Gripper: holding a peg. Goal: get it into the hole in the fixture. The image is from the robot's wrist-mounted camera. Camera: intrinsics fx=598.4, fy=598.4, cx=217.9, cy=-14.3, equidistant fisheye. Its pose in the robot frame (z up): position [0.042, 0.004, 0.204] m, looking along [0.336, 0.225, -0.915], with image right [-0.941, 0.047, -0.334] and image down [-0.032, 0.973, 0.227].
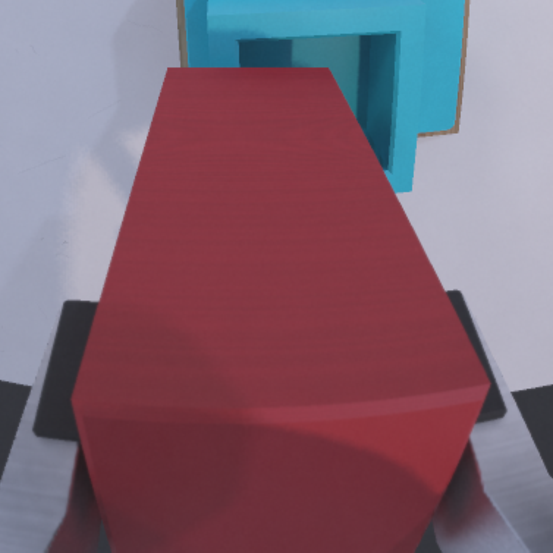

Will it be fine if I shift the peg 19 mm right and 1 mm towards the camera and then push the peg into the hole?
No. Tilt the peg's rear end 3° away from the camera, pivoting on its tip. Turn it 3° counterclockwise, as seen from its rear end. Then make that move, and guide it straight in.
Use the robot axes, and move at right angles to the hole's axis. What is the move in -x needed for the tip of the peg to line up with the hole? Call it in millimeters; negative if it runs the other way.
+18
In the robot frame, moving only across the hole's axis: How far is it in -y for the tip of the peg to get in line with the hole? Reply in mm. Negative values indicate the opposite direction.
+5
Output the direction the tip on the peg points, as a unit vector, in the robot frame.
[0.33, 0.05, -0.94]
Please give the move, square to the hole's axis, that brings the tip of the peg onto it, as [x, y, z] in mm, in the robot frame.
[-17.8, -4.5, -6.3]
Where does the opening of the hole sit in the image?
(319, 112)
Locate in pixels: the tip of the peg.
(247, 139)
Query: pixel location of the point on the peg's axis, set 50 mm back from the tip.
(256, 254)
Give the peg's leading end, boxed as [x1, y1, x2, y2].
[172, 70, 323, 200]
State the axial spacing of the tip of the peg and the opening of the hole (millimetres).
4 mm
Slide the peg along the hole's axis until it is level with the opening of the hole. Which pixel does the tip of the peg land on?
(246, 132)
